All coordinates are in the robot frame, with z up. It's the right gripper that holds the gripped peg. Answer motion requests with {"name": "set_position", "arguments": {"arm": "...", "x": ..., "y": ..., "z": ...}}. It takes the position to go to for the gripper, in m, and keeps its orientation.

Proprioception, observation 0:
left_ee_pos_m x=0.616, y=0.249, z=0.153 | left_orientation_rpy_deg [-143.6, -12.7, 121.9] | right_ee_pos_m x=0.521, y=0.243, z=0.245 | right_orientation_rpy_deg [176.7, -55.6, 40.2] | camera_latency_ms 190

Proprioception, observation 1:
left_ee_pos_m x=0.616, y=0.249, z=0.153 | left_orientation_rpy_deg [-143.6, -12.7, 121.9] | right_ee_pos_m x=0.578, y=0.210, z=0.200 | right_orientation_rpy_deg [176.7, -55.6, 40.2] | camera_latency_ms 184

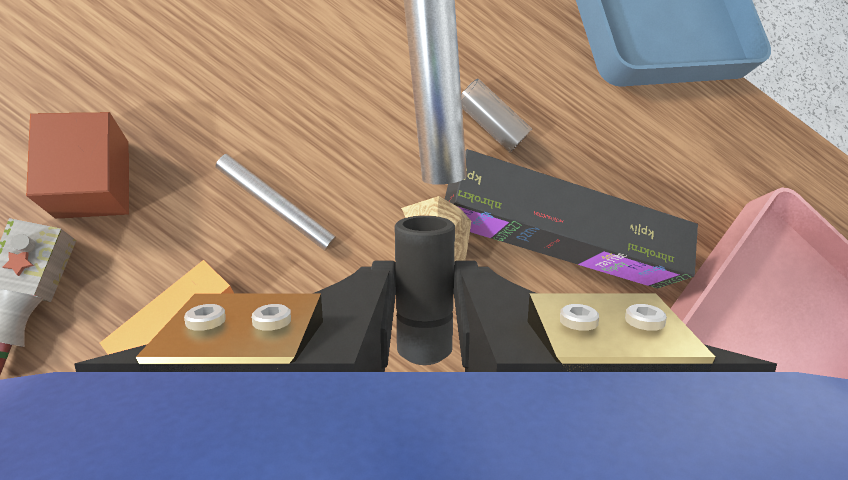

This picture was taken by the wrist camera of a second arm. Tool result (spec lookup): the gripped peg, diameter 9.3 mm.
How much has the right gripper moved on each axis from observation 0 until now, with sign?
x=0.057, y=-0.033, z=-0.045
